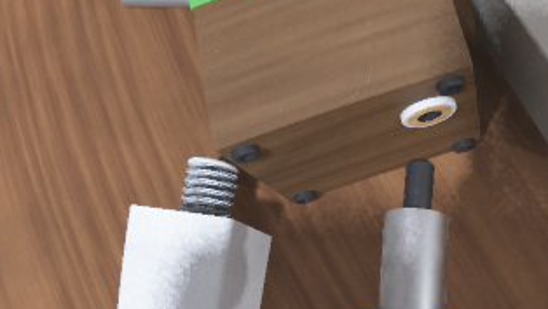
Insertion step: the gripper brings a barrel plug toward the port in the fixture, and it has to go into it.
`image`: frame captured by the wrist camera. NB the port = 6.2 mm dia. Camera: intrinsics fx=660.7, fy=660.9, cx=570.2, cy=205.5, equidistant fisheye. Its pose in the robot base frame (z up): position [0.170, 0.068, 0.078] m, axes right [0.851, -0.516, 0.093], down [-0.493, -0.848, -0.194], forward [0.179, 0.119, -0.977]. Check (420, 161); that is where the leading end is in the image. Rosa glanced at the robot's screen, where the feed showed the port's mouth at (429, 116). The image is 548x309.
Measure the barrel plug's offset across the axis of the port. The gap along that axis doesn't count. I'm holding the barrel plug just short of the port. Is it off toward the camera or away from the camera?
It's off toward the camera.
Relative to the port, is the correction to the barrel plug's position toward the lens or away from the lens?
Away from the lens
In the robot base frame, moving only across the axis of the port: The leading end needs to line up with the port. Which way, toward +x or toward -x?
+x
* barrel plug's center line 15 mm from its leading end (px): (415, 237)
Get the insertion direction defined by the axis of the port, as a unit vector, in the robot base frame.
[0.21, 0.98, 0.00]
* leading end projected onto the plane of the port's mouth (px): (398, 83)
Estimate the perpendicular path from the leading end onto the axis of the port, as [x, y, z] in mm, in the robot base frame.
[3.9, -0.8, -23.8]
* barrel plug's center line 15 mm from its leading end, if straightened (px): (442, 235)
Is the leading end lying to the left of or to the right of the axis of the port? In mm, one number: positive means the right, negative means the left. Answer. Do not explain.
-4.6
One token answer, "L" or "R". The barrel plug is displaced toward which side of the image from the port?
L
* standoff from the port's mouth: 17.1 mm
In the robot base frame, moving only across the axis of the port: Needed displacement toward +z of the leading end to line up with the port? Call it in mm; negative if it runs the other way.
-23.8
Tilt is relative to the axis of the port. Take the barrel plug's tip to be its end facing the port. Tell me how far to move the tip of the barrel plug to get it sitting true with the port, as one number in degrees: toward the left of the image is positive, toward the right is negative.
19.6°
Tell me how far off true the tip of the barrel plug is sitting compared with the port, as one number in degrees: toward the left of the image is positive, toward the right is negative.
-19.6°
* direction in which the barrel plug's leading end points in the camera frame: [0.00, -0.96, 0.28]
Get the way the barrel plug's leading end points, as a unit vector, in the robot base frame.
[0.52, 0.85, -0.09]
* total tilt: 20.1°
